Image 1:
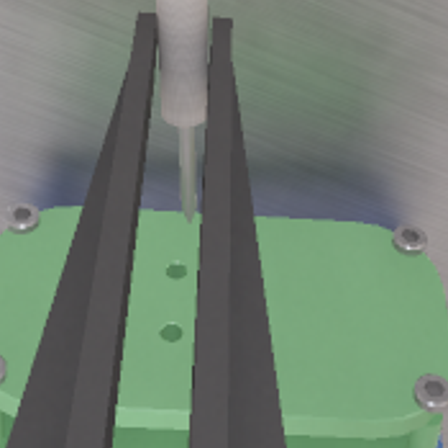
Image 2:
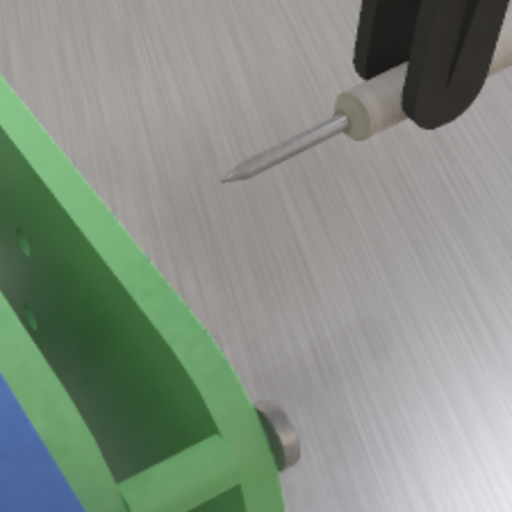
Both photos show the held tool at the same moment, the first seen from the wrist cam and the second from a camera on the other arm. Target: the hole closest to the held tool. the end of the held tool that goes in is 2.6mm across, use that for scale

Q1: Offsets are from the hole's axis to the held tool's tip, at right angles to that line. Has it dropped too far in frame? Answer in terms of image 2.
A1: Yes
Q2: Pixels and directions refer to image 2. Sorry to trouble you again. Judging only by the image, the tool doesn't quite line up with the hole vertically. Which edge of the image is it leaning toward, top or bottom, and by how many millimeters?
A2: Bottom, 2.4 mm
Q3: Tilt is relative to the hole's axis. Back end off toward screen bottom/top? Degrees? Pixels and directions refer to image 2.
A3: Toward screen top, 4°
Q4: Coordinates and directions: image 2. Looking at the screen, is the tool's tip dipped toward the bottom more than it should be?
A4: Yes
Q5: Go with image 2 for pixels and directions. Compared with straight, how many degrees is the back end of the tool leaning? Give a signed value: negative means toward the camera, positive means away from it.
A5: +2°
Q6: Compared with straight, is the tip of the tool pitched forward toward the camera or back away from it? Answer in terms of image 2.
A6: The tip is pitched forward toward the camera.
